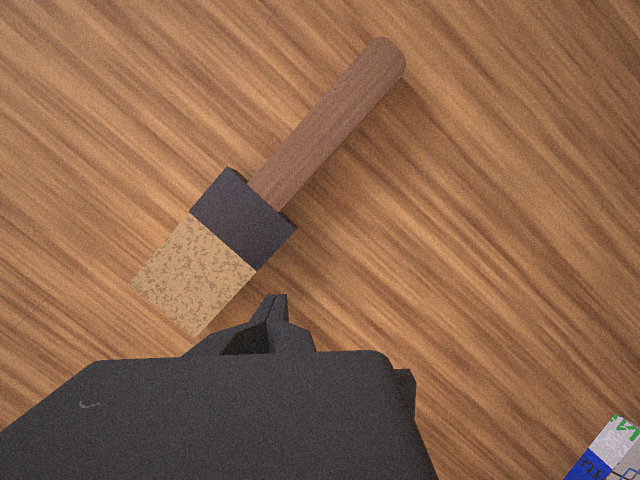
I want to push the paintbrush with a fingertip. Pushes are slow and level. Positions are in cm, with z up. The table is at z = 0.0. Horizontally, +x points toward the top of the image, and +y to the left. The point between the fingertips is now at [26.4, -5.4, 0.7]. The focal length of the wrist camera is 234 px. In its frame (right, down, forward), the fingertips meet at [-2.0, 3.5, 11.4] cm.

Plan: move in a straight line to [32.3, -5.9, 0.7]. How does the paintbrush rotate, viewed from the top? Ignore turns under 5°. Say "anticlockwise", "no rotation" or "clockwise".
anticlockwise

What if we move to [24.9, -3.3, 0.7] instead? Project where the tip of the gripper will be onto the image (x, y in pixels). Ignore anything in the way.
[236, 341]

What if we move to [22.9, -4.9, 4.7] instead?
[244, 463]
